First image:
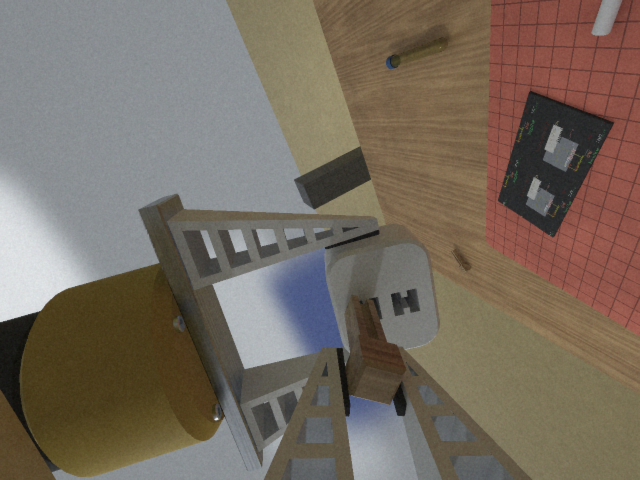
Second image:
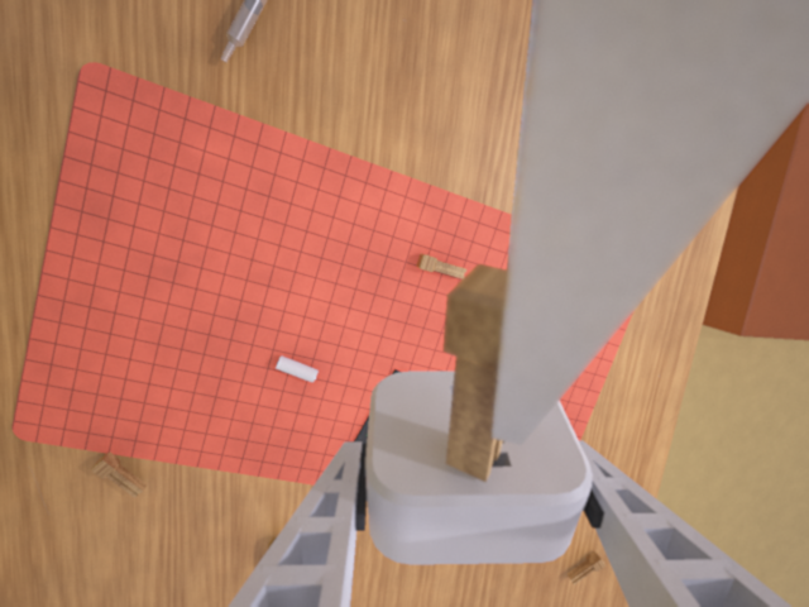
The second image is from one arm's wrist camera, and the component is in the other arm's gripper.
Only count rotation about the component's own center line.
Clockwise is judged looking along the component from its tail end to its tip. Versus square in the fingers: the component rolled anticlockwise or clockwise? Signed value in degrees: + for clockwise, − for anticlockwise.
+16.4
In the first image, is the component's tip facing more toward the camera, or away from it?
away
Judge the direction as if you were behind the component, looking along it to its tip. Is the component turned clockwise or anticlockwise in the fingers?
clockwise
